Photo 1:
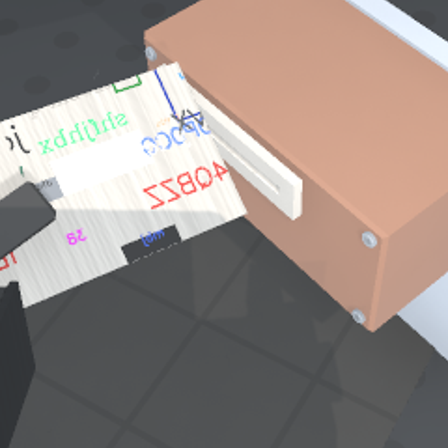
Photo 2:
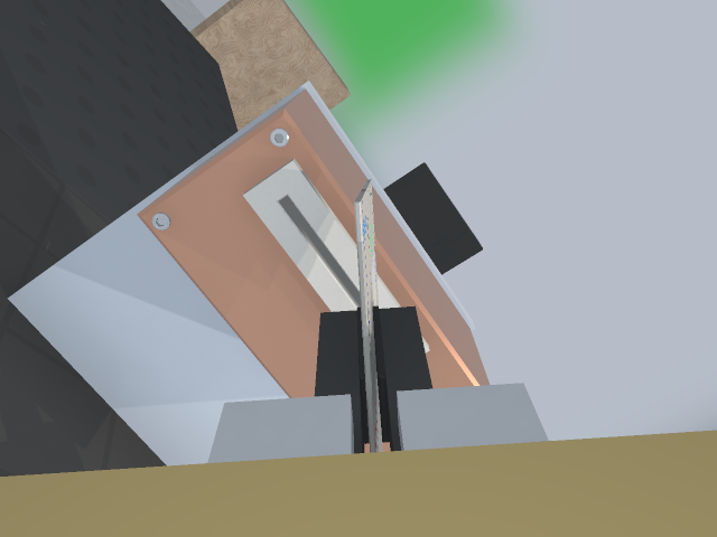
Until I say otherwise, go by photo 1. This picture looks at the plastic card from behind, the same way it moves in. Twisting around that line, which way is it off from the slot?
Clockwise.
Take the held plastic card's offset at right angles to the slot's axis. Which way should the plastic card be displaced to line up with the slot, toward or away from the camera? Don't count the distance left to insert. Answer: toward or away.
away
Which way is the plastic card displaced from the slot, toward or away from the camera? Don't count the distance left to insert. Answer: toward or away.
toward
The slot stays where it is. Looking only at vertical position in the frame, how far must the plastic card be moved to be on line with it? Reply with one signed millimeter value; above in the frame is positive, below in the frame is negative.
-3.1 mm
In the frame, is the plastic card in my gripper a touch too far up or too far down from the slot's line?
up
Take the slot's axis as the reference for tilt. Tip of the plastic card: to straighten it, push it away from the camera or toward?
Away
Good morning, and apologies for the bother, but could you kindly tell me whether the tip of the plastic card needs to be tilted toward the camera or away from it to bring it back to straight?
Away
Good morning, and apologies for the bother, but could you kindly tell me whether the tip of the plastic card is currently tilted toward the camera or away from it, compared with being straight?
Toward
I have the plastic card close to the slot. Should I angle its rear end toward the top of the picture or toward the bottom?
Bottom
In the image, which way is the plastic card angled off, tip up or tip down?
Tip down
